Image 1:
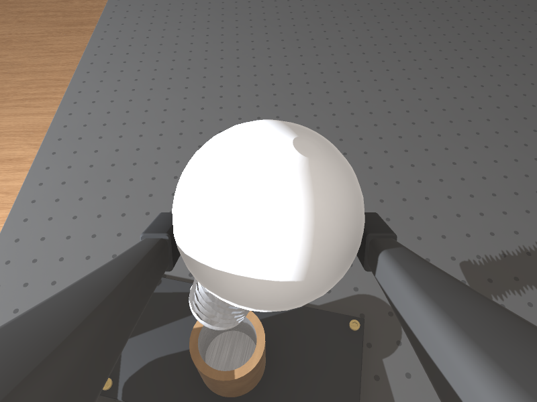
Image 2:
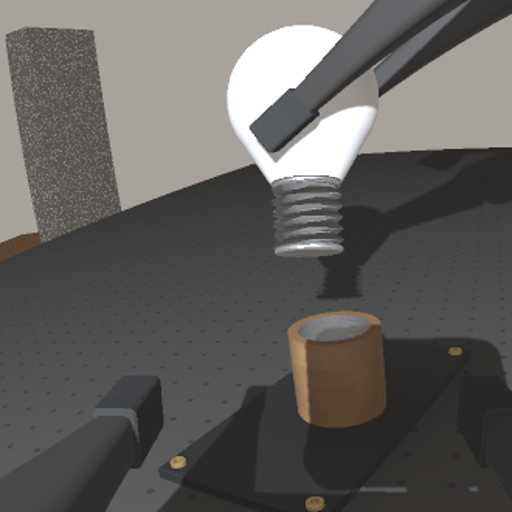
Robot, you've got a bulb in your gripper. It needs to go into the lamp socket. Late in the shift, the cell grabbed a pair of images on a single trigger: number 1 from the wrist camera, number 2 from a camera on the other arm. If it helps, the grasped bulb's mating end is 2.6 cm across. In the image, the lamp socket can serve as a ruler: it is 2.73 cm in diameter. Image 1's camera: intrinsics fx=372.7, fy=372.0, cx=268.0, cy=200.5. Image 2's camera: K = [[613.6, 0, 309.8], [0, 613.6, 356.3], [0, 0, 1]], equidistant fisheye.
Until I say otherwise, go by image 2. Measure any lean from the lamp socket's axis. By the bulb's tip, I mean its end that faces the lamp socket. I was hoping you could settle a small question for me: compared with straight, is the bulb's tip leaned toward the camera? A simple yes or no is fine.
Yes
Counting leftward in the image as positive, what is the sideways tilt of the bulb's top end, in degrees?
-4°
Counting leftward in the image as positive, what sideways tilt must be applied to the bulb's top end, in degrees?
4°
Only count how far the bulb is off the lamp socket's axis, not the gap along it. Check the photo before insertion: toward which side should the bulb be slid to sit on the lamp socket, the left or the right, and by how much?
The right, 6 mm
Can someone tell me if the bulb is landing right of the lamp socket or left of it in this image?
It's landing left of it.
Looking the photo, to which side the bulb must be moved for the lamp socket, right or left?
Right
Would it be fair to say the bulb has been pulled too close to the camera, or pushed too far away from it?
pushed
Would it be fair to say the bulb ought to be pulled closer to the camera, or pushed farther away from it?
pulled
